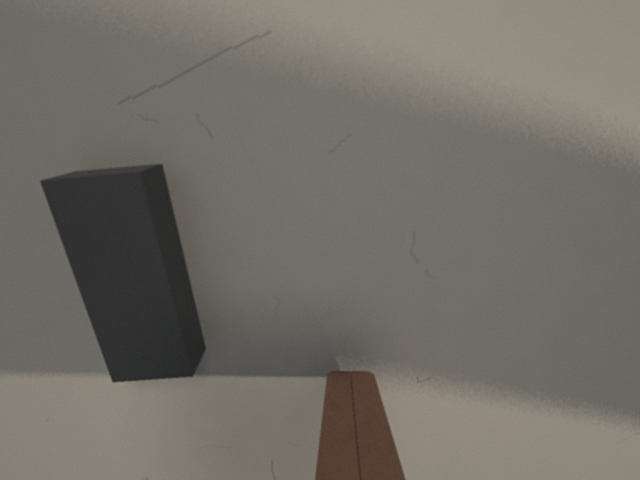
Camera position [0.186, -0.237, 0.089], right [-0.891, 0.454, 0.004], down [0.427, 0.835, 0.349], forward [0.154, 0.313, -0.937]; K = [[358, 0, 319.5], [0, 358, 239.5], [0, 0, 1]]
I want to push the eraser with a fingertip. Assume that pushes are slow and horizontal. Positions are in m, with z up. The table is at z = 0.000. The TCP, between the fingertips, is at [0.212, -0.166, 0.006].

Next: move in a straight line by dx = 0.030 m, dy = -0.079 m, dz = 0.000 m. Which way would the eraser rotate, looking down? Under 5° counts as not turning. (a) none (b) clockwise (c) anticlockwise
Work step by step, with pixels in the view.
The push goes from [348, 380] to [91, 190].
In the view, it goes mostly left.
The center of mass is at [136, 278].
The push's line passes above the center of mass.
Pushing left, above the center of mass, turns it counterclockwise.
Answer: c

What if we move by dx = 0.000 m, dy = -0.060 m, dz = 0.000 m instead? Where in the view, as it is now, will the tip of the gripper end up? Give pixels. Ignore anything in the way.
[240, 201]

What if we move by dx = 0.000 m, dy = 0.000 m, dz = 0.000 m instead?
[348, 379]
